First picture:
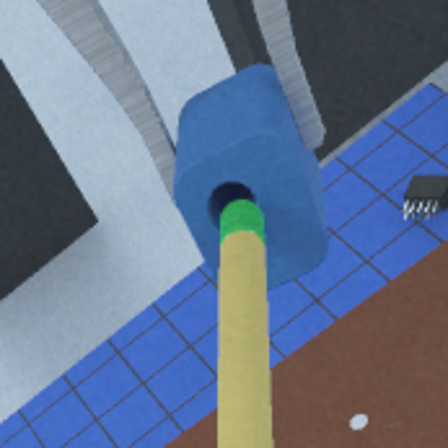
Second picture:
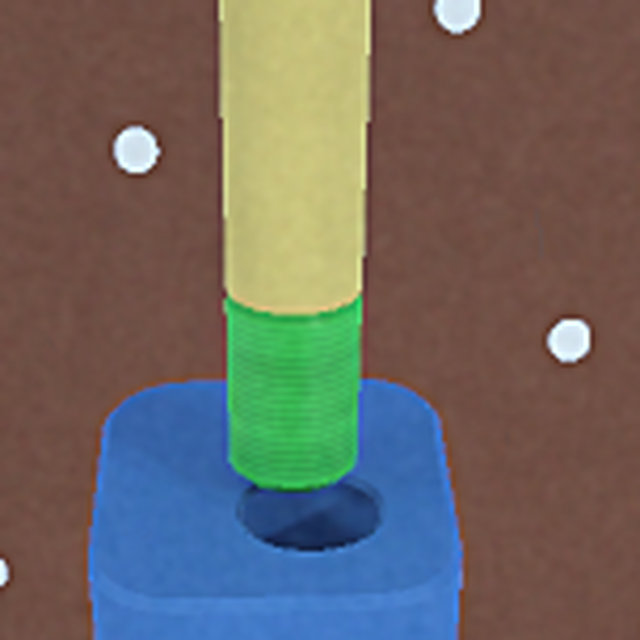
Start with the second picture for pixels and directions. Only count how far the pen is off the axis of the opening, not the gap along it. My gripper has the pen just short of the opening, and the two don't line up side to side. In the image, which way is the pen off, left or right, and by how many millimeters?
Left, 1.3 mm
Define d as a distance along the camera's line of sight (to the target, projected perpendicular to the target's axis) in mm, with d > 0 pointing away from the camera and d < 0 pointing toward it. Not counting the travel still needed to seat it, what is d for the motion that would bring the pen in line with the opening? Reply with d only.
-2.3
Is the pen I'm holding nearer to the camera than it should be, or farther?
It's farther than it should be.
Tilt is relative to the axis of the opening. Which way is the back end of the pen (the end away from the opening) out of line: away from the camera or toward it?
Away from the camera
